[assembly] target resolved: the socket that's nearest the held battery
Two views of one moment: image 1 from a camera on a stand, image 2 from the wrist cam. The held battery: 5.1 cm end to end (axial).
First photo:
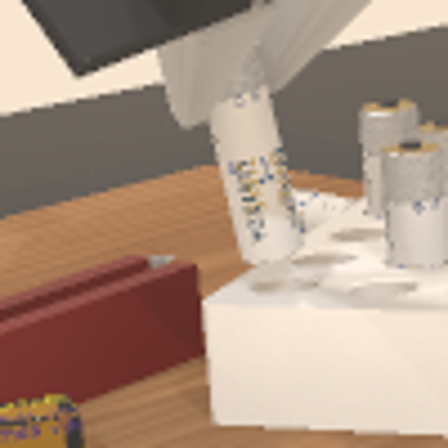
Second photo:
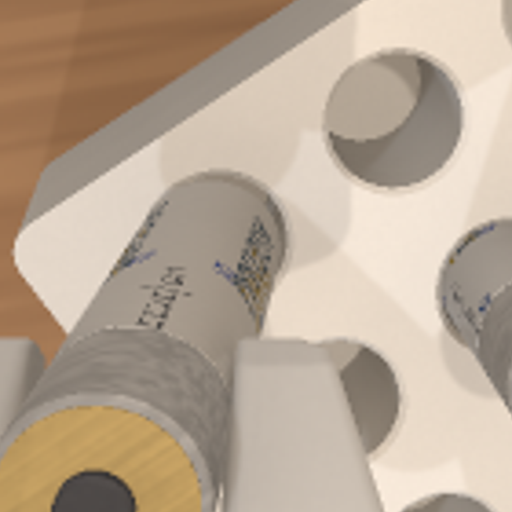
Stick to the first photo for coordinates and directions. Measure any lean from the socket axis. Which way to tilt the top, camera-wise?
Away from the camera.

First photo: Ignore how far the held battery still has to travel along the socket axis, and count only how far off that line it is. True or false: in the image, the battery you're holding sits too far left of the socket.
True

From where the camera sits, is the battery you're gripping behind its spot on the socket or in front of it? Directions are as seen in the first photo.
Behind

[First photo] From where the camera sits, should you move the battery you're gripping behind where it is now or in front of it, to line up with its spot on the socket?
In front

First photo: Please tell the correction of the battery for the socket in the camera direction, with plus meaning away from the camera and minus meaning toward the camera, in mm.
-1.2 mm

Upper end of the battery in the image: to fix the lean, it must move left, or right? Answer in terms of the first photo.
right

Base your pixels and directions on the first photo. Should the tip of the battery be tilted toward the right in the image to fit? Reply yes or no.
no
